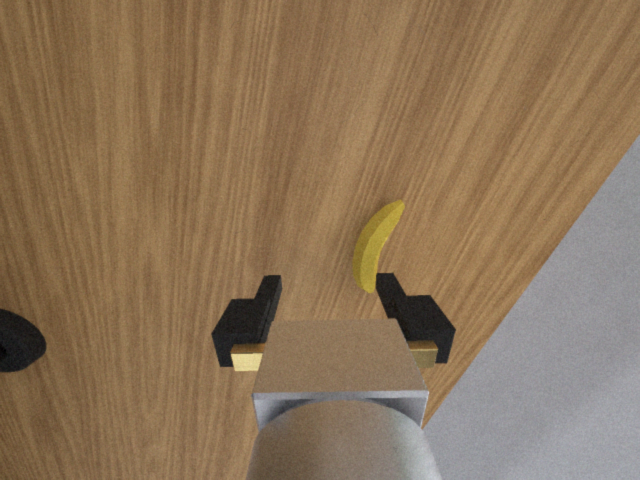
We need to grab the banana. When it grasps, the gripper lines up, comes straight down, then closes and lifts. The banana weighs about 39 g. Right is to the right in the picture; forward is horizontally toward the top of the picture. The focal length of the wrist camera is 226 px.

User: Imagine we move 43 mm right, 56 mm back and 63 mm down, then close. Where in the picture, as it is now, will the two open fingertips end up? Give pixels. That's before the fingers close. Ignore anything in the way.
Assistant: (332, 293) and (396, 292)

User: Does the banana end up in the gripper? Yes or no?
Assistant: No
